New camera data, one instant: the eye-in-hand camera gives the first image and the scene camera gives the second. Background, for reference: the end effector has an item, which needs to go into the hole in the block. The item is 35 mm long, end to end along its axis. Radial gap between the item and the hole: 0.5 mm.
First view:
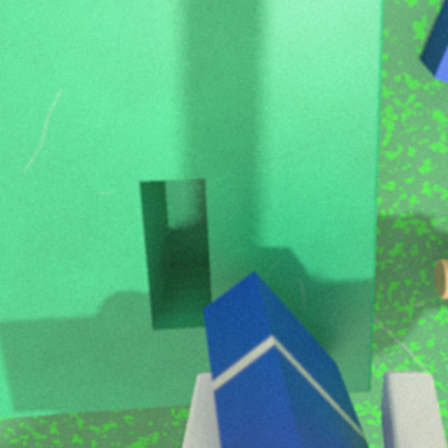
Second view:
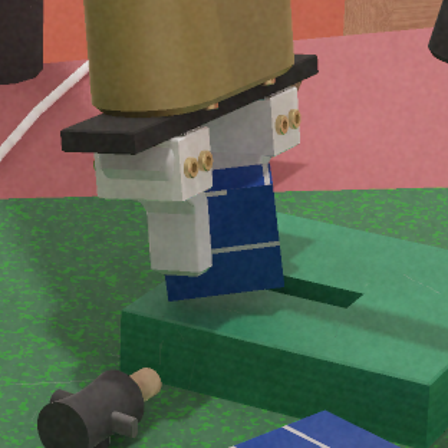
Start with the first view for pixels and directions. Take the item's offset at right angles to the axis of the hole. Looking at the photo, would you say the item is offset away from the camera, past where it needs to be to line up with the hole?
Yes

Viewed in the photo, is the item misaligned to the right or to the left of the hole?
Right

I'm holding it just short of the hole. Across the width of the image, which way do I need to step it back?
To the left.

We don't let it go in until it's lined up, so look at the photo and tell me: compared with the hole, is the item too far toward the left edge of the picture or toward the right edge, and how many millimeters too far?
Toward the right edge, 20.7 mm

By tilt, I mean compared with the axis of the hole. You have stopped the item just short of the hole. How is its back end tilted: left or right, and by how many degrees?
Right, 14°

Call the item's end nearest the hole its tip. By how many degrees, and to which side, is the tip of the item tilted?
14° to the left

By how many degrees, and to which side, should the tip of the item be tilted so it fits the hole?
14° to the right

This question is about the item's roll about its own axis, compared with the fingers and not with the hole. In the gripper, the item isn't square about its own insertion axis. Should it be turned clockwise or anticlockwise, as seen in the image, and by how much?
clockwise, 30°

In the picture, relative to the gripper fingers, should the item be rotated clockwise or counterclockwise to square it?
It should be rotated clockwise.

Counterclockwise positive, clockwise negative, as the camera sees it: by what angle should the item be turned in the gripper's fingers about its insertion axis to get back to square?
-30°

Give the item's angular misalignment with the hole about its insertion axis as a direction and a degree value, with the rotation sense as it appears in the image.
anticlockwise 31 deg

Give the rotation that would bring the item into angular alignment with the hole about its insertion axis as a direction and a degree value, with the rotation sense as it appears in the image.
clockwise 31 deg

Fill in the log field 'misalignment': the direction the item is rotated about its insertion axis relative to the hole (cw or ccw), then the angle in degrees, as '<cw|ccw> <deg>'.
ccw 31
